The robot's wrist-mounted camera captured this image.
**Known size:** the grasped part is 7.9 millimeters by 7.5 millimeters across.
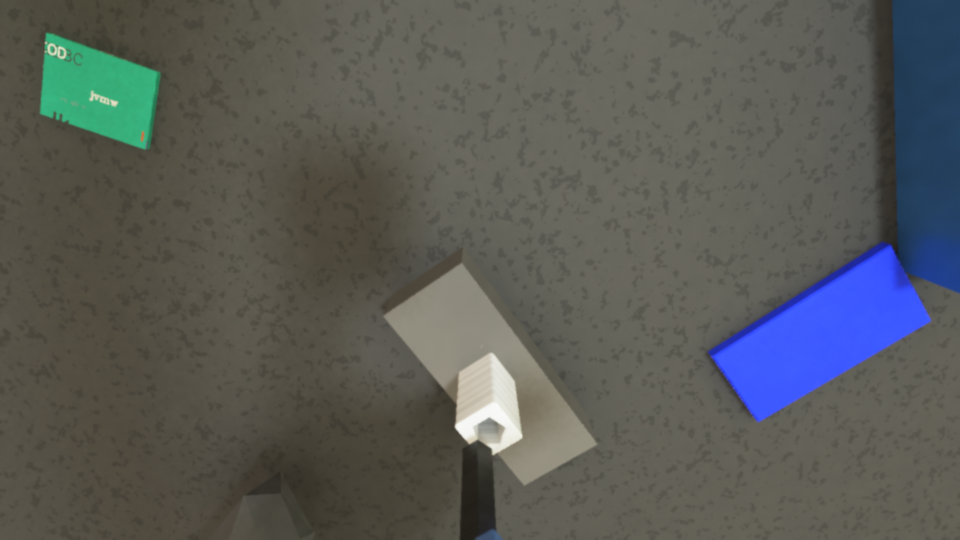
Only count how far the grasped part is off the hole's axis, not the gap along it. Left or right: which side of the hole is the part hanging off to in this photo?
left

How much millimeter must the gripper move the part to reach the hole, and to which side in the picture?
3.2 mm to the right

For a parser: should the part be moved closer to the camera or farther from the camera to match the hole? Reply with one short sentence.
It should be moved closer to the camera.

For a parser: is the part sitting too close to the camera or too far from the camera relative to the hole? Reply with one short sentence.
It is too far from the camera.

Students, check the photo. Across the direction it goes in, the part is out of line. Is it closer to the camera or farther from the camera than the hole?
Farther
